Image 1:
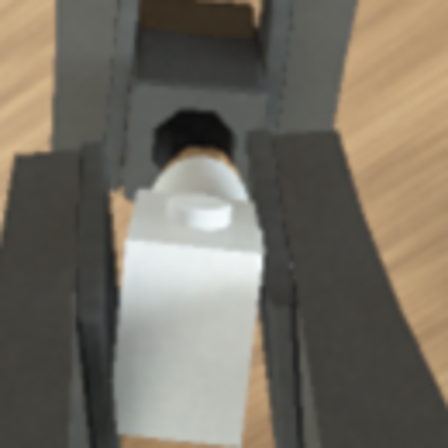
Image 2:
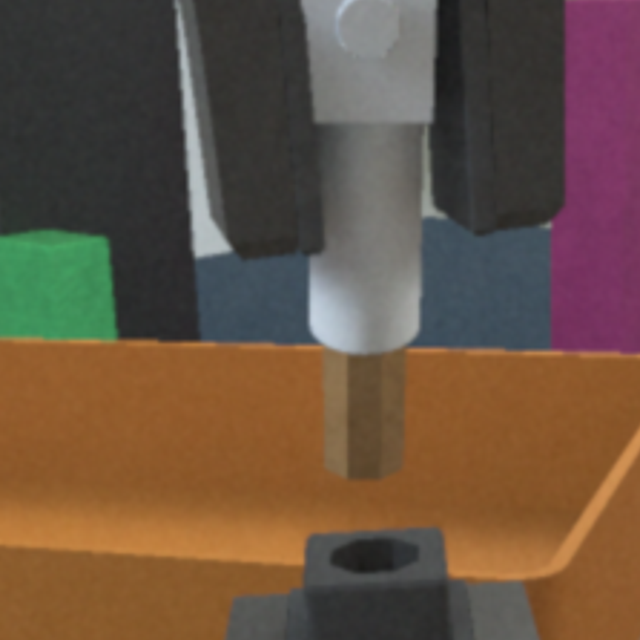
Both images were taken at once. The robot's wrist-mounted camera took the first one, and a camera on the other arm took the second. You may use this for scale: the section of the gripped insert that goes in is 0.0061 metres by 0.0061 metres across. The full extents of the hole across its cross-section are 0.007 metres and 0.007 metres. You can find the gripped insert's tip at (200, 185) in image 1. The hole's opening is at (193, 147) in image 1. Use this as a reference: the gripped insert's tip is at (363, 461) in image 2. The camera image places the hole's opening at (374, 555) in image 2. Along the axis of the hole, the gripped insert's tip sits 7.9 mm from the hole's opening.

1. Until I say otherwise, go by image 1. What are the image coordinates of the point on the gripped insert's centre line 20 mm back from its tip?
(193, 251)

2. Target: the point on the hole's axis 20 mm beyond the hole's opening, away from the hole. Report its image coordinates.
(198, 247)

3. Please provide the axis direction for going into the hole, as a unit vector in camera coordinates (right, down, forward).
[0.00, -0.42, 0.91]

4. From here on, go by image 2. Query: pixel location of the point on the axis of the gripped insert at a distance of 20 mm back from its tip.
(365, 211)

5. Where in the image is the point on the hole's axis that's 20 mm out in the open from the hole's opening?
(360, 306)

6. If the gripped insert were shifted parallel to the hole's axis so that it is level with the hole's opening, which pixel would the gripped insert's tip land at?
(369, 555)

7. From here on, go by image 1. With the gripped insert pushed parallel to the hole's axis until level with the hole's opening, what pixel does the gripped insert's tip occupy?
(199, 148)

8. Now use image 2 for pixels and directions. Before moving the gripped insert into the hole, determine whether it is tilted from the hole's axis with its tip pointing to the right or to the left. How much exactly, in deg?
3° left

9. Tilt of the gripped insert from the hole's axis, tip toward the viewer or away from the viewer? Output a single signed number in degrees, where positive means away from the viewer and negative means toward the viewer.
9

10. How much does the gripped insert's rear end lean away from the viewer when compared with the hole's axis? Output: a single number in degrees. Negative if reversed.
-9

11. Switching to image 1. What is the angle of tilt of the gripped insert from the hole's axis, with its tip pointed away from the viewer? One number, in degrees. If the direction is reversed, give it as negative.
9

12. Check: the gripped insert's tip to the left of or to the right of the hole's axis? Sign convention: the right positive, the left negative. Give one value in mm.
0.4
